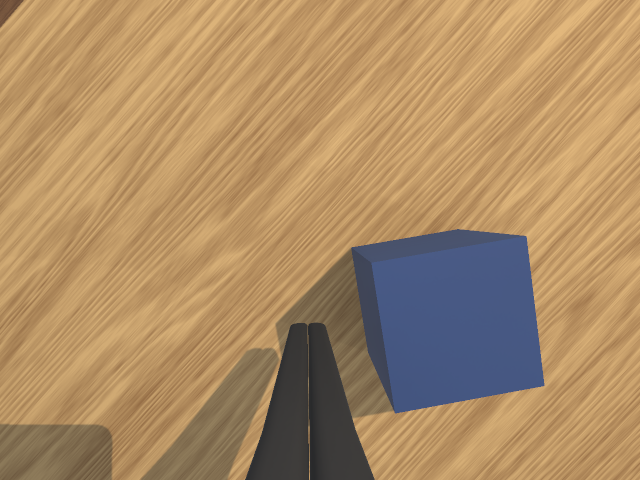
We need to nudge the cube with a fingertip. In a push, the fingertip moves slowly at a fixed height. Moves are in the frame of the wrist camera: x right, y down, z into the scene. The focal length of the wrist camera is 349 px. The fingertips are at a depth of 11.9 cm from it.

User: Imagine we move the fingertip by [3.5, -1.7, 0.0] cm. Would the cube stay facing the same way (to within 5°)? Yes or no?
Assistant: No

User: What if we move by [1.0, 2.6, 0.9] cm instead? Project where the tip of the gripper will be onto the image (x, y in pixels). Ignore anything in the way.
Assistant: [336, 395]
